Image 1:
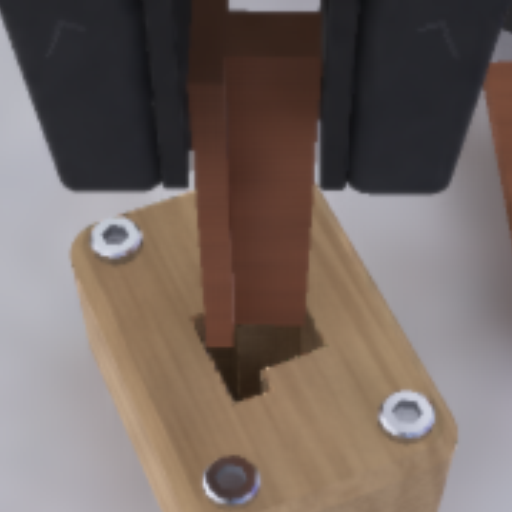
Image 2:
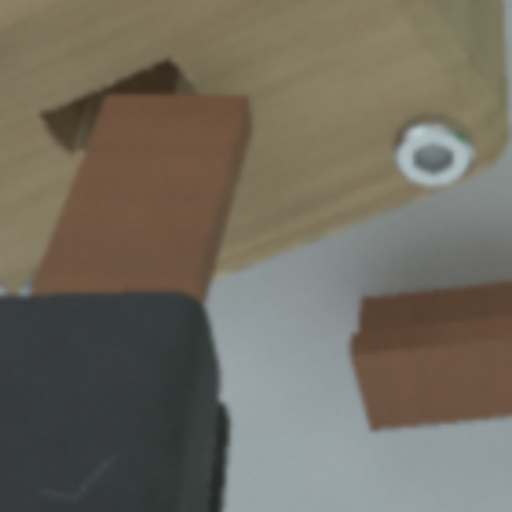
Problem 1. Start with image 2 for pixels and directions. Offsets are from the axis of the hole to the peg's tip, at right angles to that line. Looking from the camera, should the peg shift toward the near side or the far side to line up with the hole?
Far side
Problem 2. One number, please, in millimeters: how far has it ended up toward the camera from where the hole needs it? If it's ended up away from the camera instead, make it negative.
+1.9 mm
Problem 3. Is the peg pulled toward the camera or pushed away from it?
pulled
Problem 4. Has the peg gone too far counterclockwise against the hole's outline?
No
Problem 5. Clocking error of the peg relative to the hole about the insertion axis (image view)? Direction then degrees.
CW 24.4 deg
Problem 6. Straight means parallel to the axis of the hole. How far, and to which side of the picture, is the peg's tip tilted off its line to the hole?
3.8° to the right
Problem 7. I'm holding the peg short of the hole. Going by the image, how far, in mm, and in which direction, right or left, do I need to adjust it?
3.0 mm, left
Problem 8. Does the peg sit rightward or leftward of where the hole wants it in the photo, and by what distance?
Rightward, 3.0 mm
